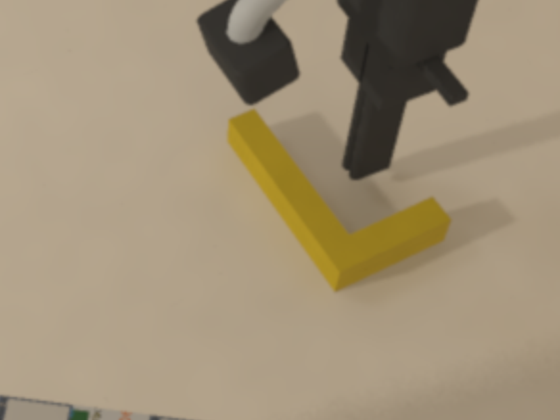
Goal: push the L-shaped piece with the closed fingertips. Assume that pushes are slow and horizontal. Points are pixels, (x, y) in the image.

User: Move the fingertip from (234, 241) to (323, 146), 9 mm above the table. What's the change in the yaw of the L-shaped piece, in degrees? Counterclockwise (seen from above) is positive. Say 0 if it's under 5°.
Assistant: -40
